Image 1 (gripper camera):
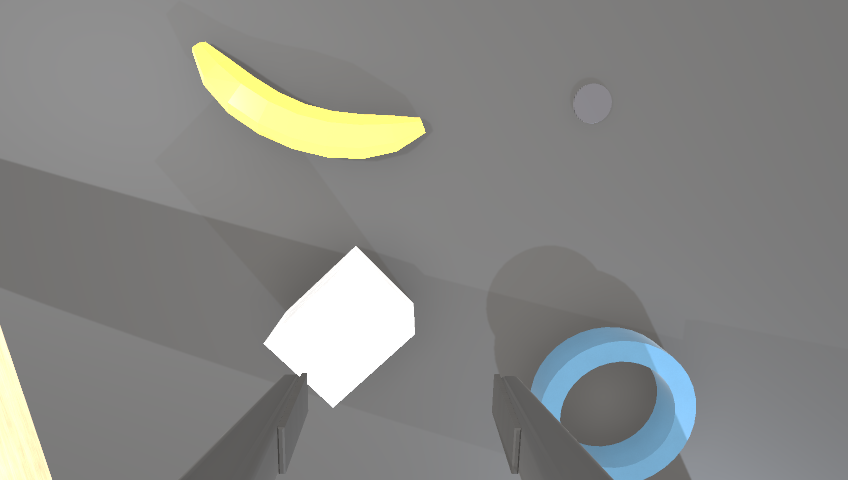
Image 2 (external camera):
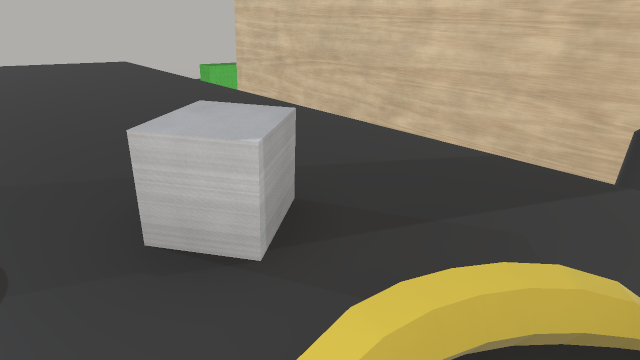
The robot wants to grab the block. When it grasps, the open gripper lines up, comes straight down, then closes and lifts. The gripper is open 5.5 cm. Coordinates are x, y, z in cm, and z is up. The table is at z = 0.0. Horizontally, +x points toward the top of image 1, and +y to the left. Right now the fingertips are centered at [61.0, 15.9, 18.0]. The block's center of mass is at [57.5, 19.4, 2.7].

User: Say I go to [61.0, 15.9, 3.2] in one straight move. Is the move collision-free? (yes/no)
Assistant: no
